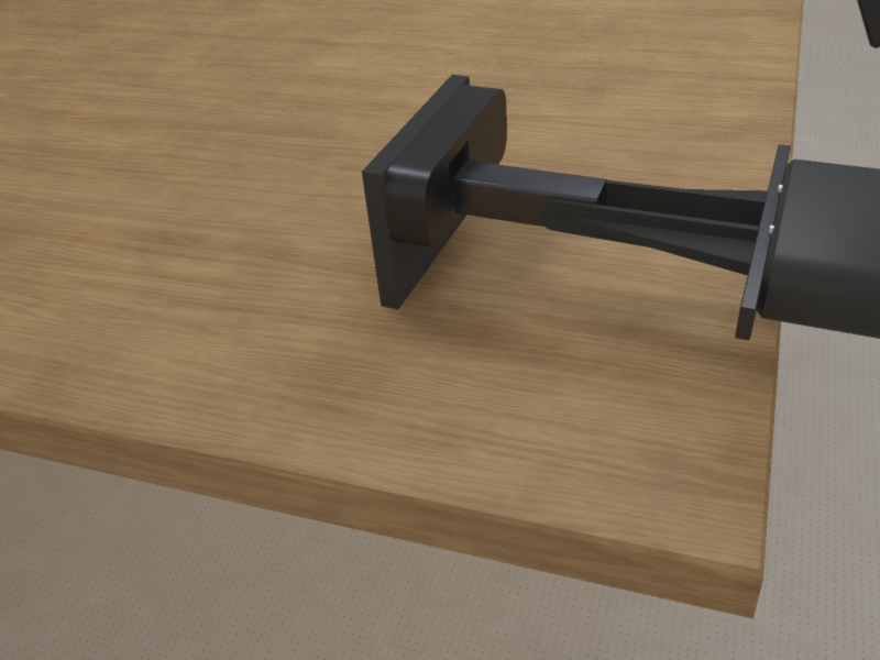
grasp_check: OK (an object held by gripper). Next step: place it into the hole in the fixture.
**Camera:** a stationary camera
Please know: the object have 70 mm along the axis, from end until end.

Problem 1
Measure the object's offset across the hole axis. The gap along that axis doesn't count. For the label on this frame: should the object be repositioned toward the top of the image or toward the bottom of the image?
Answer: Top
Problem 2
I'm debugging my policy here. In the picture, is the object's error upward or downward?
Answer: Downward
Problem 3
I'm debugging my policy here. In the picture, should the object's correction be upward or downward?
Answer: Upward
